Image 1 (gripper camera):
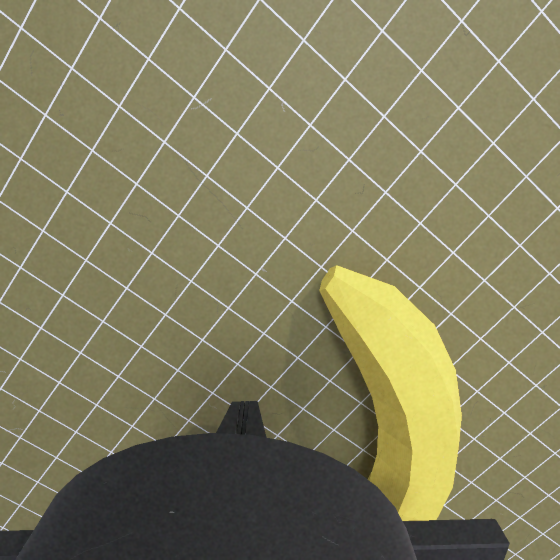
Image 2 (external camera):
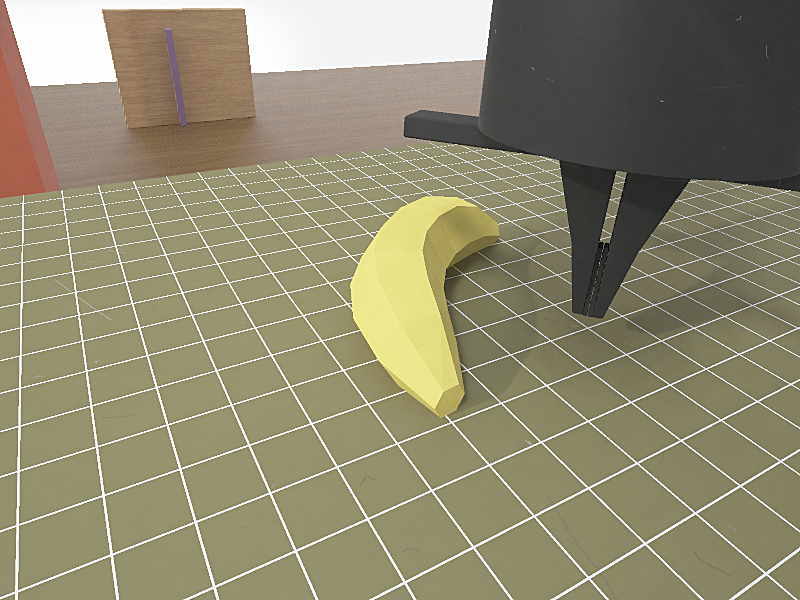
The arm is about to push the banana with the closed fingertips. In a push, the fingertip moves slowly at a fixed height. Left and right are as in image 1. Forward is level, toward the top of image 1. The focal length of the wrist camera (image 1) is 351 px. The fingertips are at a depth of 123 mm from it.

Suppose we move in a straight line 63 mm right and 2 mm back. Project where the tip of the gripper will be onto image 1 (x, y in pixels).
[424, 409]

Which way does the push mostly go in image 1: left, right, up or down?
right

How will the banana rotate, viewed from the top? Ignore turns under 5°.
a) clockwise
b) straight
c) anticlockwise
a

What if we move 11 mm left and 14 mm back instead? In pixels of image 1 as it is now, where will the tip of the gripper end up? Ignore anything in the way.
[216, 440]
